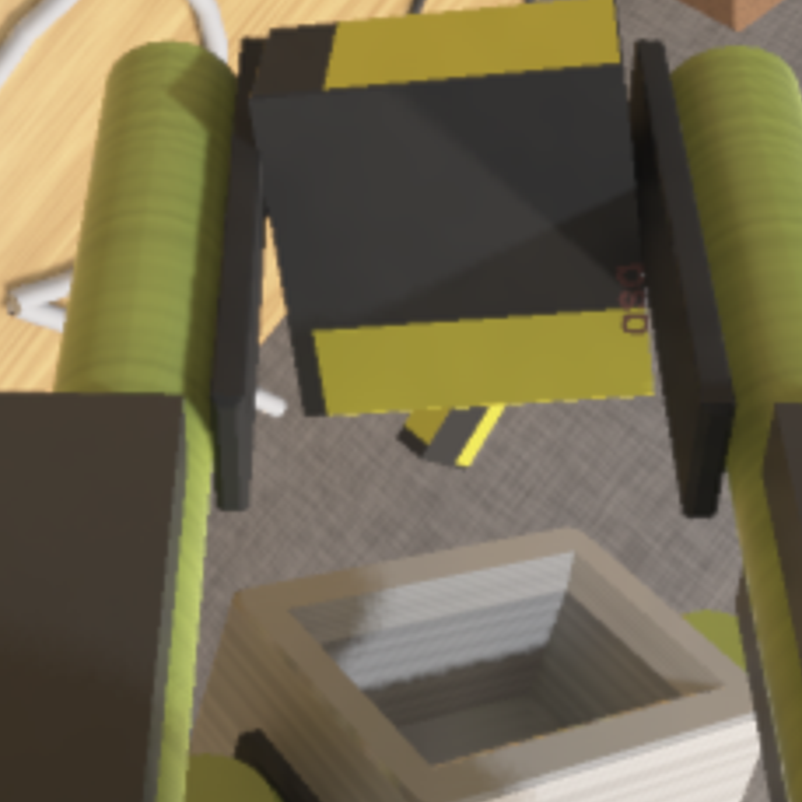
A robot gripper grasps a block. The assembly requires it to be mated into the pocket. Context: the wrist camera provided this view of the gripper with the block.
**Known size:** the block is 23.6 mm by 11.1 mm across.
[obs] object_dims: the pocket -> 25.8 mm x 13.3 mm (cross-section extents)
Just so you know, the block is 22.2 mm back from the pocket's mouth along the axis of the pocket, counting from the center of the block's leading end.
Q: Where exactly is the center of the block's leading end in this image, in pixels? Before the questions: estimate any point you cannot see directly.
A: (478, 362)
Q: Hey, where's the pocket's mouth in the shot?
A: (511, 648)
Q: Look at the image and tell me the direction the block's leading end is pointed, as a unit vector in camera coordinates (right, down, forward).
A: [0.15, 0.91, 0.39]
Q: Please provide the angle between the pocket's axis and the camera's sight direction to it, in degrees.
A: 58.0°
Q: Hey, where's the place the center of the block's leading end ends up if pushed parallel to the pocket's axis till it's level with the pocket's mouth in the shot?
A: (392, 626)
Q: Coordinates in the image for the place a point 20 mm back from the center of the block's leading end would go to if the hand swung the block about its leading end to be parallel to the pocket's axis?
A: (563, 101)
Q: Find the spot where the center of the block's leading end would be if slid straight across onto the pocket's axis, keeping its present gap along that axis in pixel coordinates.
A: (602, 387)
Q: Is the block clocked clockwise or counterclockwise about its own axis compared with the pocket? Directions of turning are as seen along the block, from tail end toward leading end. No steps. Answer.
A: clockwise
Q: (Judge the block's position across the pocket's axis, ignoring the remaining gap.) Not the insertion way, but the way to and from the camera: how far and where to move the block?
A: 3 mm farther from the camera
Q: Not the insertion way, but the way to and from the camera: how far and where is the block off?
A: 3 mm too close to the camera
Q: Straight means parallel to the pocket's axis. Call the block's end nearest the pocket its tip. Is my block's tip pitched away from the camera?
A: Yes.
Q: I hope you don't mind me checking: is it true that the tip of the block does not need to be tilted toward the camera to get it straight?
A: No
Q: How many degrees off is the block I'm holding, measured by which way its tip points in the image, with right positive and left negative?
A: 21.0°
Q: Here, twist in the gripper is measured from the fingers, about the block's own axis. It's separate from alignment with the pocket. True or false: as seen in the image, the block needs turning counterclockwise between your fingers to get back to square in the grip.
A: True
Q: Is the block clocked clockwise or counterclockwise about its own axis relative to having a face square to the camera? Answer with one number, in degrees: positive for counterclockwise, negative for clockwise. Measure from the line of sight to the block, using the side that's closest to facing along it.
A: -5.3
